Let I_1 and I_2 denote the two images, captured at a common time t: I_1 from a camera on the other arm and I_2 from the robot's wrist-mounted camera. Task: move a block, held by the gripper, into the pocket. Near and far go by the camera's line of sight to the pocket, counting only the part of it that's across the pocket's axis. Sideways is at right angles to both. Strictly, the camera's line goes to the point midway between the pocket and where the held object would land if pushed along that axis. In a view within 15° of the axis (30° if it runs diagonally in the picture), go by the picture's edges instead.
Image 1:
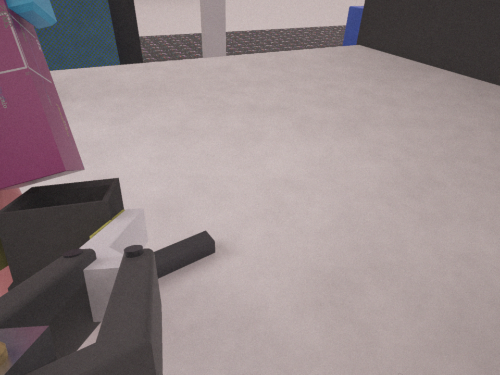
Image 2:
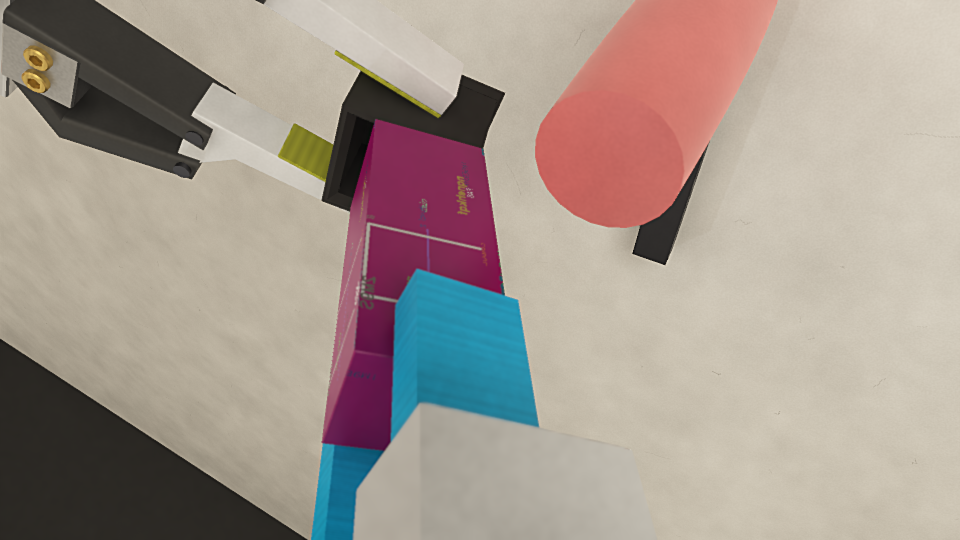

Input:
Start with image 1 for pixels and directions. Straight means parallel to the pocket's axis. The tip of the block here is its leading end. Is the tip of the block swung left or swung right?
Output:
It's swung right.
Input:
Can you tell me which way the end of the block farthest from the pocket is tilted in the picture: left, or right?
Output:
Left
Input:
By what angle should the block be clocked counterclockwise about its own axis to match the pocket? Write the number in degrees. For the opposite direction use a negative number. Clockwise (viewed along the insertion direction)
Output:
0
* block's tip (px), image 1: (41, 179)
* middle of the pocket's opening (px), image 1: (66, 193)
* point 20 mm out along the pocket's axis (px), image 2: (373, 236)
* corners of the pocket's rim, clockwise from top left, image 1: (10, 209), (38, 188), (109, 180), (98, 199)
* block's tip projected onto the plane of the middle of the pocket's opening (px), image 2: (420, 164)
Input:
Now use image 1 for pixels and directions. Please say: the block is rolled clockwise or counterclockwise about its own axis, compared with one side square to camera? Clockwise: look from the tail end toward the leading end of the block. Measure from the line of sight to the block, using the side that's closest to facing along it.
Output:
clockwise
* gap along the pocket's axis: 5 mm
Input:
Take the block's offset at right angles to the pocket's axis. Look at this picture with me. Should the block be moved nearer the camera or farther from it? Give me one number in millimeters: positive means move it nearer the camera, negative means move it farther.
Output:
+7 mm
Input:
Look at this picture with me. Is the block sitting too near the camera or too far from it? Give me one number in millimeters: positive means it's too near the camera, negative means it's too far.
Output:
-7 mm
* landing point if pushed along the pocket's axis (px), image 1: (44, 192)
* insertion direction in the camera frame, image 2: [0.18, -0.75, 0.64]
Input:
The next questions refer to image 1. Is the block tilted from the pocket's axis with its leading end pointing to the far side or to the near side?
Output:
near side
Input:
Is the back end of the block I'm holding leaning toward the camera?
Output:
No.
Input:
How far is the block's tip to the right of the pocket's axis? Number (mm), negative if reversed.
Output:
-7
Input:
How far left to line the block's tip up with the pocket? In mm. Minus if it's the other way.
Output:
-7
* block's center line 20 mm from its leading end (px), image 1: (22, 129)
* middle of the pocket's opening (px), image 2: (395, 181)
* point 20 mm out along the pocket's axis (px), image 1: (54, 141)
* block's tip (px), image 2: (415, 178)
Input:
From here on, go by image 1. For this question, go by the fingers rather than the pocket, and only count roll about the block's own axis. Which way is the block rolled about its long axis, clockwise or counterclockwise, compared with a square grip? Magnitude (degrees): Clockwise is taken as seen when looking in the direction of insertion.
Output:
counterclockwise, 7°
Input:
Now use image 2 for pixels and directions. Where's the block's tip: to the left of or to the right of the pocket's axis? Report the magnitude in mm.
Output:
right, 4 mm
